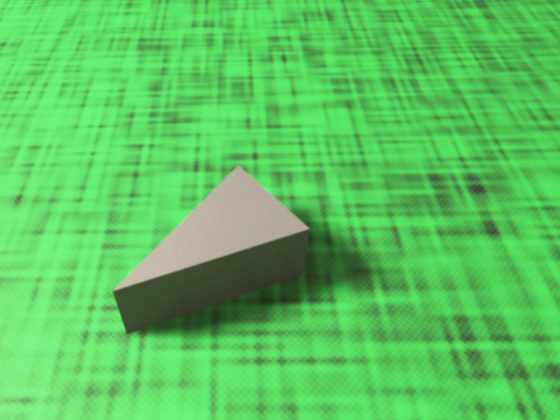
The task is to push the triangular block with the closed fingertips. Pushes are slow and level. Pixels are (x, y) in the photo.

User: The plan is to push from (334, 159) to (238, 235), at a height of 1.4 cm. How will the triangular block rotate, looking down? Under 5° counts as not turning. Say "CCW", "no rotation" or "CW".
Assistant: no rotation
